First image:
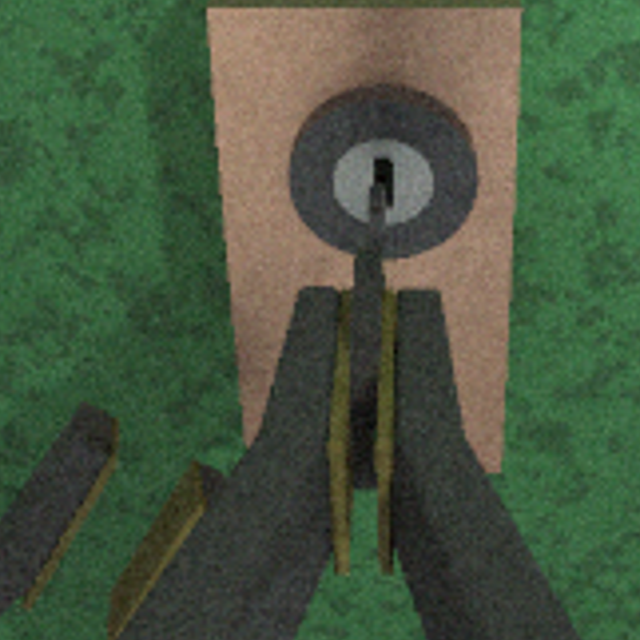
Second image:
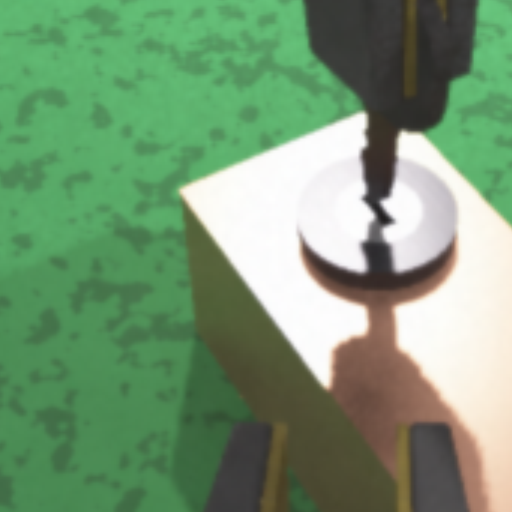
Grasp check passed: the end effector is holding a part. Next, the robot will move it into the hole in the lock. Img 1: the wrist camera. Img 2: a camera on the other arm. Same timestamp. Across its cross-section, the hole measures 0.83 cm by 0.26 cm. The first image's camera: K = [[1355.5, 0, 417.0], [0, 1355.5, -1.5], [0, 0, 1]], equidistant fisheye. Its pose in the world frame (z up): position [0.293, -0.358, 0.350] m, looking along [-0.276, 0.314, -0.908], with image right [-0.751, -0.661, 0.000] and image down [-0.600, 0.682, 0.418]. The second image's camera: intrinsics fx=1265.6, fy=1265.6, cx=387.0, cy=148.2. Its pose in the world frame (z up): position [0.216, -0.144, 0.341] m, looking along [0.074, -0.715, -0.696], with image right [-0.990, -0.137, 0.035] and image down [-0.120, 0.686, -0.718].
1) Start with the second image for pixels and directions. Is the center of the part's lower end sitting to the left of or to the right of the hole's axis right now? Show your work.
Leading end at (373, 196), hole at (378, 210)
Gap along the axis ≈ 3.1 mm
Pushed straight in, it lands at (372, 209)
Its miss has a component of 5.5 px to the left
Scale that way ≈ 6.3 px/mm
Offset = 5.5 / 6.3 = 0.9 mm
=> left
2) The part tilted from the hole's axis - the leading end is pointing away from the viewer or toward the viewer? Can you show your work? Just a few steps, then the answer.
If it were straight, the part would be seen about 44° from end-on
It's seen about 40° from end-on
Its tail end leans 44 - 40 = 4° toward the viewer, so its leading end points away from the viewer
=> away
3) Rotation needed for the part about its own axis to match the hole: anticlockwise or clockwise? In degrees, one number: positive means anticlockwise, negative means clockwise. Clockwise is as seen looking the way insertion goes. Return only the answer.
0
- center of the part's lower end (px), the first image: (377, 192)
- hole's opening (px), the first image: (383, 182)
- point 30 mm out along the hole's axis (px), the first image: (377, 319)
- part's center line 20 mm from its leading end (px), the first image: (372, 290)
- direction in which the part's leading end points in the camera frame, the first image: [0.00, -0.48, 0.88]
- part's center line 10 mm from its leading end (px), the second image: (377, 153)
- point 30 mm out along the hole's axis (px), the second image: (384, 65)
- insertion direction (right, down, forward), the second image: [-0.04, 0.72, 0.70]
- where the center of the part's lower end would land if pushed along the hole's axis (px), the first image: (377, 179)
